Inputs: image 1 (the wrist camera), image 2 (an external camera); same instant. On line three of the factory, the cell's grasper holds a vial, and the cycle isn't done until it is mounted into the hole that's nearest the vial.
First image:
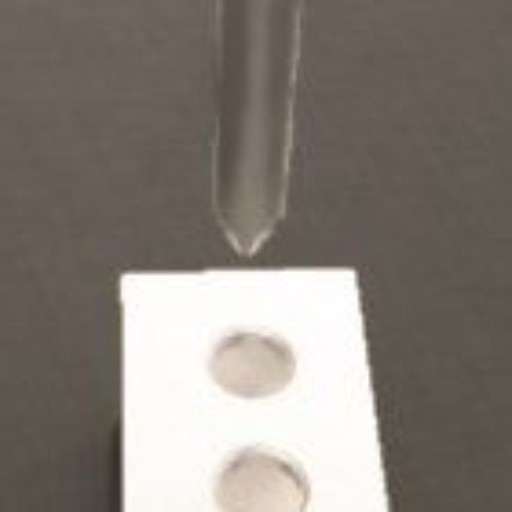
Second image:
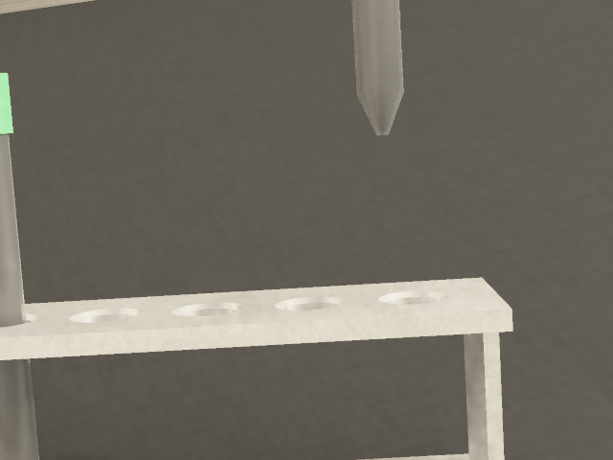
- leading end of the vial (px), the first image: (245, 247)
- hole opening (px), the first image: (250, 361)
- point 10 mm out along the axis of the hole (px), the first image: (252, 322)
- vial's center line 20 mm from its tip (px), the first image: (251, 143)
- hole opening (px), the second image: (413, 297)
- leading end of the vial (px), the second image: (382, 135)
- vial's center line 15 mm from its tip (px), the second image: (378, 59)
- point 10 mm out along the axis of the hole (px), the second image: (411, 248)
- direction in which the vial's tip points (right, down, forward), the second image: [0.06, 0.99, 0.11]
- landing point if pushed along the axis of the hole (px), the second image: (391, 296)
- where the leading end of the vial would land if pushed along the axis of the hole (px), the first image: (238, 387)
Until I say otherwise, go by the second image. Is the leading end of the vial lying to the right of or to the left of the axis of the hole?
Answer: left
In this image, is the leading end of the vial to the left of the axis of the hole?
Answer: yes
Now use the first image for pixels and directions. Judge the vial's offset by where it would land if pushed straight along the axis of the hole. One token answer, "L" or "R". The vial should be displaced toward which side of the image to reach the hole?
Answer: R
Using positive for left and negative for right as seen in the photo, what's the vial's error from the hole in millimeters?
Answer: +1.5 mm
